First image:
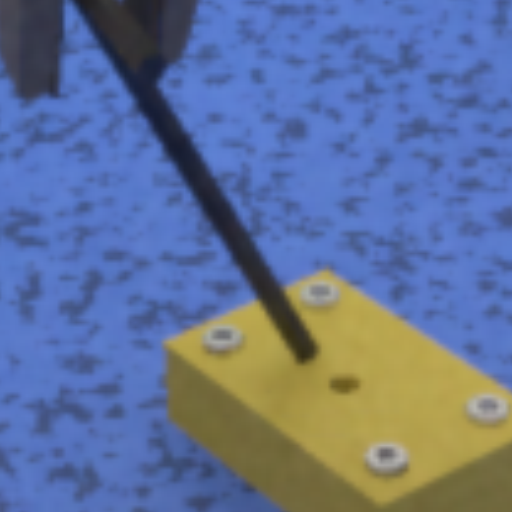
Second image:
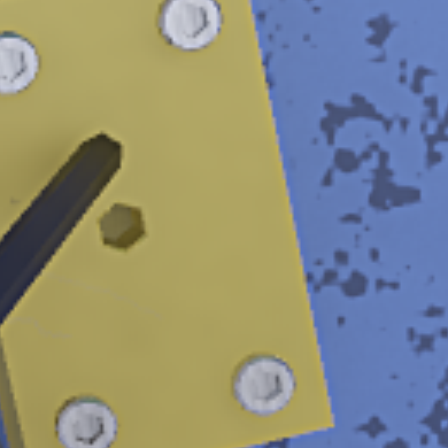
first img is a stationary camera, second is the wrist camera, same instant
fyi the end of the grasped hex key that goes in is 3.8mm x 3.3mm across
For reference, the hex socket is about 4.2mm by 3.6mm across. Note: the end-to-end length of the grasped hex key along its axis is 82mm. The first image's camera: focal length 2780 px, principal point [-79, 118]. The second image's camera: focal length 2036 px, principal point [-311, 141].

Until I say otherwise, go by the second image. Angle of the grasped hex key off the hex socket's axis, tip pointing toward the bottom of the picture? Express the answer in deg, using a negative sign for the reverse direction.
-8
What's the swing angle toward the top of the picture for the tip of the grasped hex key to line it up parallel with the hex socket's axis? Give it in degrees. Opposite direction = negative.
-8
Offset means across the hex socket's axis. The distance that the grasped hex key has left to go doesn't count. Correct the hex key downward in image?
Yes
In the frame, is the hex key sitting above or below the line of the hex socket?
Above
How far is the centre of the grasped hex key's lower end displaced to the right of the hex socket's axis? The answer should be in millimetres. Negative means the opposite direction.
-2.1
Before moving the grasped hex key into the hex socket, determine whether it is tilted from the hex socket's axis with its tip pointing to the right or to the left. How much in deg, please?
25 degrees right
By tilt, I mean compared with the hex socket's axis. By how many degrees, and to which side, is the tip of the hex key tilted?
25° to the right
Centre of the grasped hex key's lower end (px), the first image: [306, 353]
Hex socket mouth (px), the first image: [344, 383]
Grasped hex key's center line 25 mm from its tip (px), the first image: [234, 235]
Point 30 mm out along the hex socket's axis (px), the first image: [339, 178]
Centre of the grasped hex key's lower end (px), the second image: [102, 153]
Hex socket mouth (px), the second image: [122, 227]
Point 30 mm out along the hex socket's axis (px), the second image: [220, 307]
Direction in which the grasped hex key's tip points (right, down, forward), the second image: [0.40, -0.27, 0.88]
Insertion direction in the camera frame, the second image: [-0.02, -0.15, 0.99]
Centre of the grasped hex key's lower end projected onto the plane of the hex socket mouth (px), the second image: [100, 151]
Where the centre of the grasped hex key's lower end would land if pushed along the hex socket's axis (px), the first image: [306, 360]
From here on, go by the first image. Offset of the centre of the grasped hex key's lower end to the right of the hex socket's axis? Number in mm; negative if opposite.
-4.6
